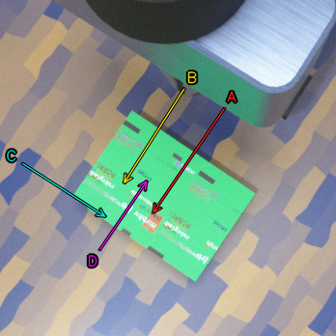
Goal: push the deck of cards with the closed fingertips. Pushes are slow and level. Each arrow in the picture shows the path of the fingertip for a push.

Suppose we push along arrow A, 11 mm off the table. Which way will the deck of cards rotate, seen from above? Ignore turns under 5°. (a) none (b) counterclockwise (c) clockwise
a
